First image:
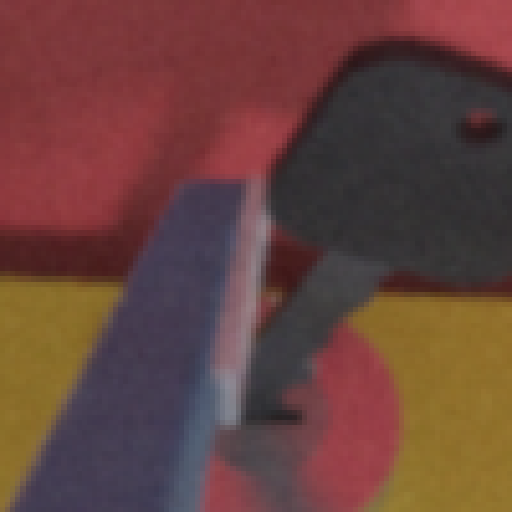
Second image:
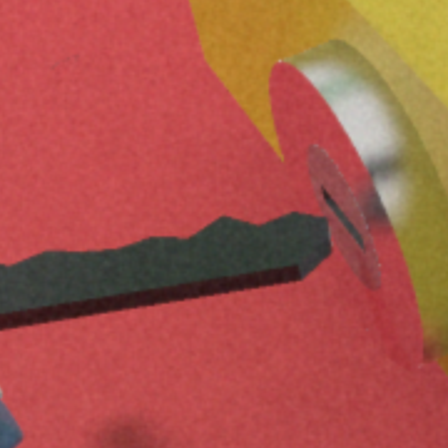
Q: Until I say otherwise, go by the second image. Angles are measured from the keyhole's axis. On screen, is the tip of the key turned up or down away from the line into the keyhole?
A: down
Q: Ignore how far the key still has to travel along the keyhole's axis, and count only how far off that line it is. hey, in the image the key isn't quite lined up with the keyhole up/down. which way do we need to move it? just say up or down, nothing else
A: up
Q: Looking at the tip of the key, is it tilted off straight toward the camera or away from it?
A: Toward
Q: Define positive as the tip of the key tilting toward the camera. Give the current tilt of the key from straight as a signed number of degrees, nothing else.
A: 15
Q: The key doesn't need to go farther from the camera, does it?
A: Yes, it does.
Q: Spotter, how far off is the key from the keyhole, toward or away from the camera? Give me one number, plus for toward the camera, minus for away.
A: +1.5 mm
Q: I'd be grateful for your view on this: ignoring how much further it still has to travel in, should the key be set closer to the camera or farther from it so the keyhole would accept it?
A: farther
